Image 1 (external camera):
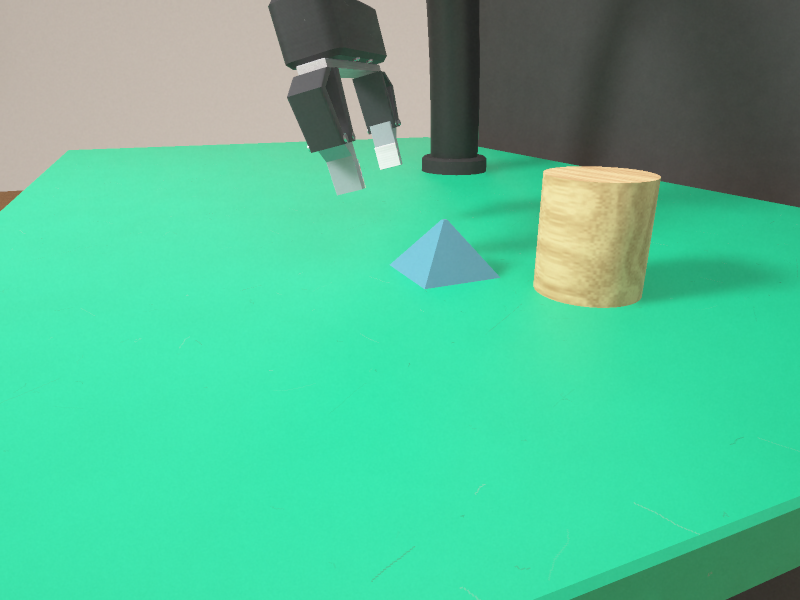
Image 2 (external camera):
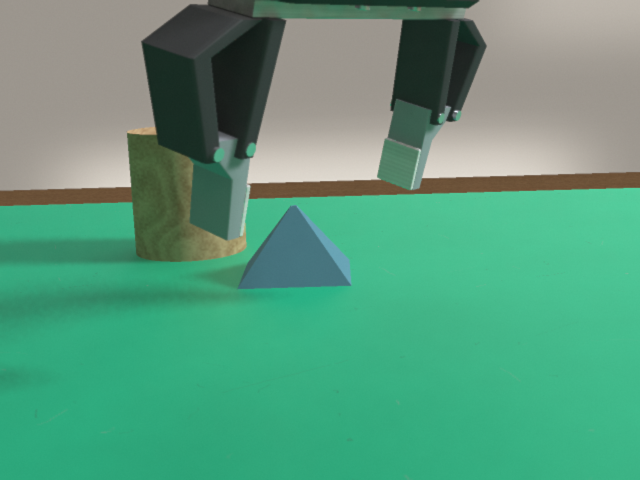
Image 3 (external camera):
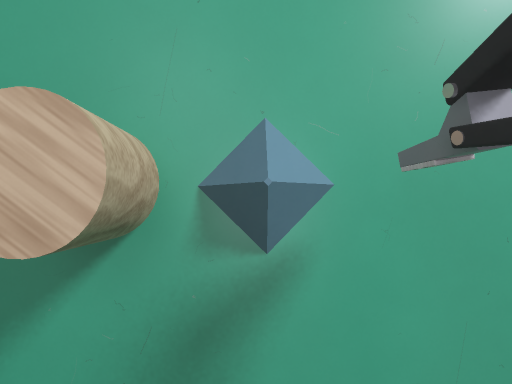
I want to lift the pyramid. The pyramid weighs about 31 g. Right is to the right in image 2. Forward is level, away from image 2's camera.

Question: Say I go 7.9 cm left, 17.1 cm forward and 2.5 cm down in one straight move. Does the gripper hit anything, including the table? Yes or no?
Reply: No
